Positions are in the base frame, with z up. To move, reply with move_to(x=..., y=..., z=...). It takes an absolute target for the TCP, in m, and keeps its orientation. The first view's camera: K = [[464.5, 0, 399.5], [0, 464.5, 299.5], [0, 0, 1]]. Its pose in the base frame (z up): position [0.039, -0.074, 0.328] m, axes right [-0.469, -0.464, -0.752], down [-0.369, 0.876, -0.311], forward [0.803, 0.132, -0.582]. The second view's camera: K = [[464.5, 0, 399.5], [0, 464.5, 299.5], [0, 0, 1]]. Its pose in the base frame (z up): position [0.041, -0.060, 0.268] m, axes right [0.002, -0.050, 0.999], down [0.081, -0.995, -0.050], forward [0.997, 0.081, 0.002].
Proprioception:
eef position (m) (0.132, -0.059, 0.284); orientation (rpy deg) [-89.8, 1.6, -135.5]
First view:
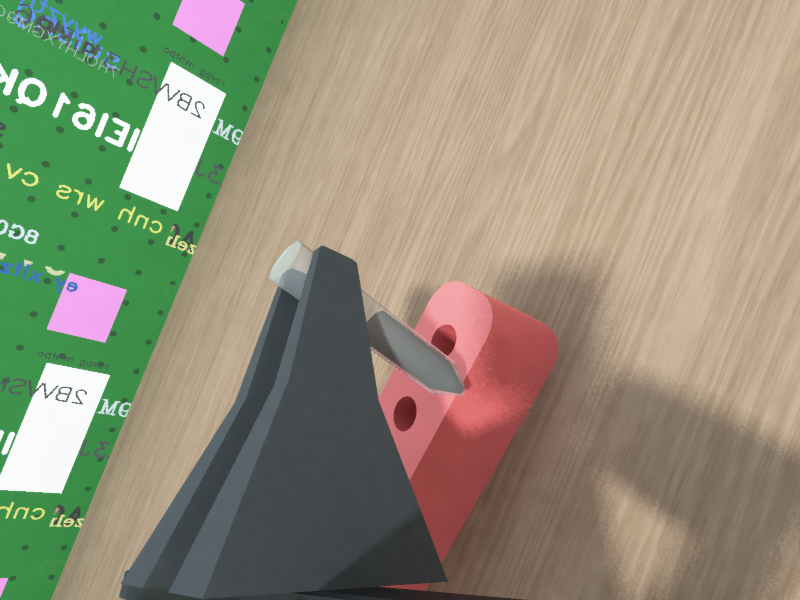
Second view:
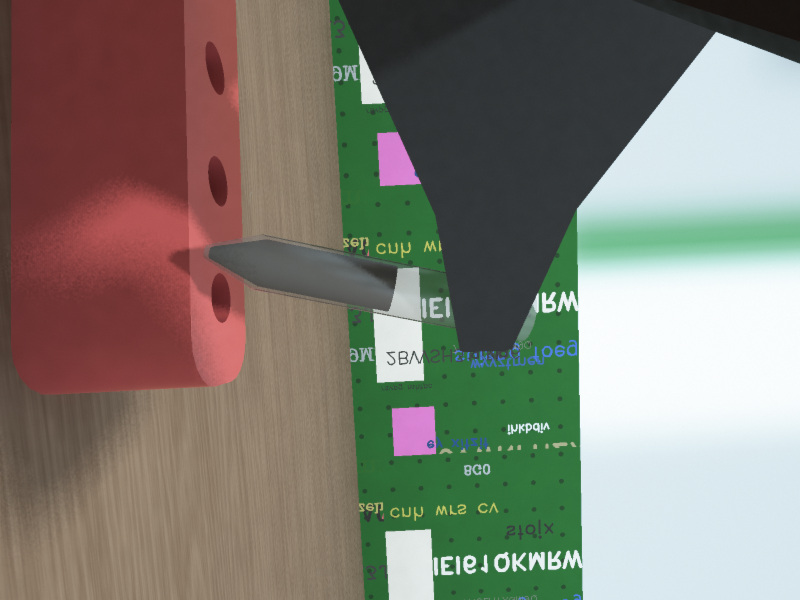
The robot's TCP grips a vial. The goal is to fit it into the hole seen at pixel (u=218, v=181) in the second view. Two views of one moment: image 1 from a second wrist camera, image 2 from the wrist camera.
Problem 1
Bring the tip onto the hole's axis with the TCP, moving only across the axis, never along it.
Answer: move_to(x=0.154, y=-0.039, z=0.284)
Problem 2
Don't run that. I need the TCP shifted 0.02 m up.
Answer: move_to(x=0.132, y=-0.059, z=0.304)
